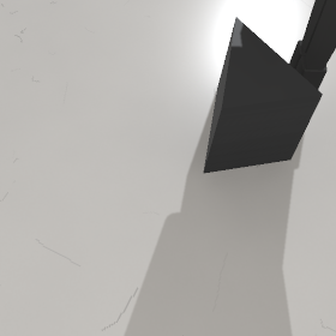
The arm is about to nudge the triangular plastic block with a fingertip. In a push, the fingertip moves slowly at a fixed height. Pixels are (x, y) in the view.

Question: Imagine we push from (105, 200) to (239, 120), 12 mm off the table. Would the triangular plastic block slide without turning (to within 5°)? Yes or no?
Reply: No
